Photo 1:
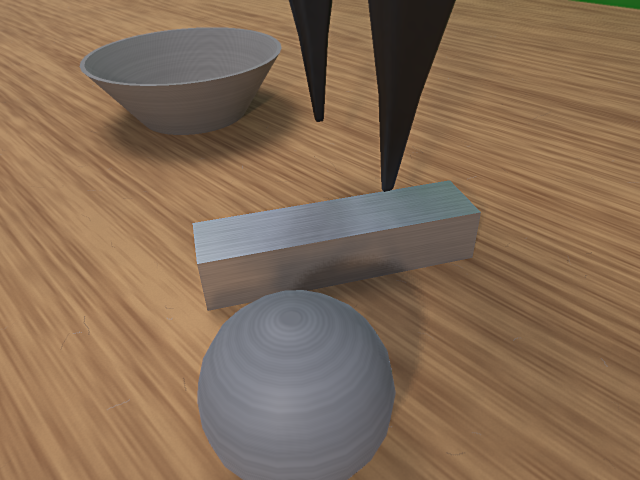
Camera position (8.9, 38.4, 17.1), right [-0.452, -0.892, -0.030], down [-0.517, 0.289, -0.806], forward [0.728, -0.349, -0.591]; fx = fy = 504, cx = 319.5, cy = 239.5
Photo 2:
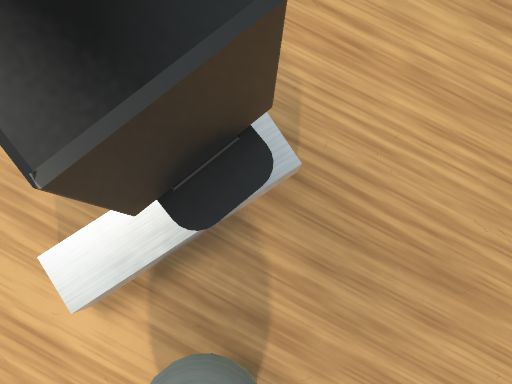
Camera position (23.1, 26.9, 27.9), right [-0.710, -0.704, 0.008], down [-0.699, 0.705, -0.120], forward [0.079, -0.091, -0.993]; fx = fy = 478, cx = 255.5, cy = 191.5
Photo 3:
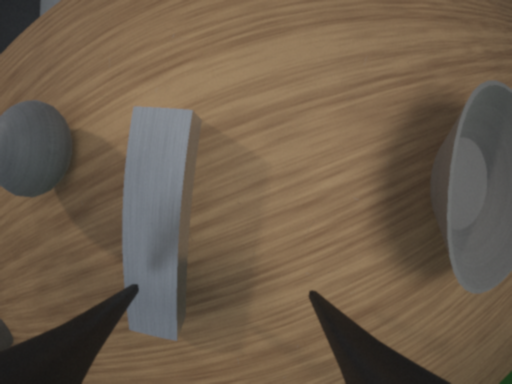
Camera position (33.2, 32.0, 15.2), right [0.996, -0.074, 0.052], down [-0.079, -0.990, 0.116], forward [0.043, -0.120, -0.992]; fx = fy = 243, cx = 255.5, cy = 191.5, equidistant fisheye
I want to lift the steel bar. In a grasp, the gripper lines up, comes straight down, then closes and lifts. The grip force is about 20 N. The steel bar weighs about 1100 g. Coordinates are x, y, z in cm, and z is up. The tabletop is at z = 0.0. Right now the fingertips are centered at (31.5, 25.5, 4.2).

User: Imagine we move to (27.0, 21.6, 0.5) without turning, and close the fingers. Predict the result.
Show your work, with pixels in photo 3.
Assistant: Open fingertips: (119, 307) and (234, 319)
Their height above the table: 0.5 cm
Way in: clear.
The fingers overlap it by 2.5 cm from their tips.
Width at the pads: 3.4 cm
Once gripped, the pads press on it head-on.
Weight: about 1100 g
Center of mass: (157, 231), 7.0 cm horizontally from the middle of where it's gripped
That's more twist than the pads can resist.
Answer: It swings in the fingers, since they grip too far from its center of mass.

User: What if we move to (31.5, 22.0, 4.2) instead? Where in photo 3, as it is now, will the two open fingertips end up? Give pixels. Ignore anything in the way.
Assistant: (154, 337) and (307, 342)

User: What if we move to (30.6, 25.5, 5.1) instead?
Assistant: (118, 294) and (295, 304)

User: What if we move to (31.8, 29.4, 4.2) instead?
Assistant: (129, 218) and (314, 223)

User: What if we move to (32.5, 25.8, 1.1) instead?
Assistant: (170, 260) and (311, 263)
